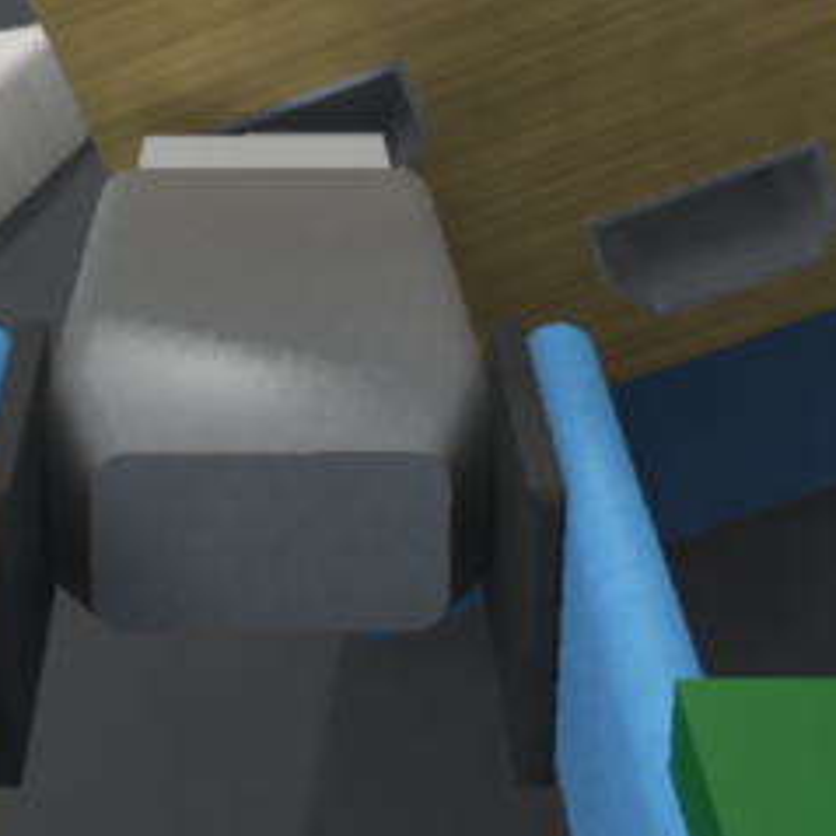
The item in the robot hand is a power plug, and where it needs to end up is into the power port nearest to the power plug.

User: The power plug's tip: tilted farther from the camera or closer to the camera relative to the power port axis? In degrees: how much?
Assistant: farther, 8°

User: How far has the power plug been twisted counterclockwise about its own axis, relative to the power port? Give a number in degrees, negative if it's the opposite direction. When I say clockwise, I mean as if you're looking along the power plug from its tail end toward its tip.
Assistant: -22

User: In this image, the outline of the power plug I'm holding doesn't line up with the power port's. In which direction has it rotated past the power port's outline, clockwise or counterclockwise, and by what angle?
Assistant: Clockwise, 22°.
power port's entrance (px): x=305, y=158
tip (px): x=263, y=188
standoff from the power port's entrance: 3.6 mm
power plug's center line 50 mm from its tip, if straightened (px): x=258, y=600
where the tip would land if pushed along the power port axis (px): x=264, y=169
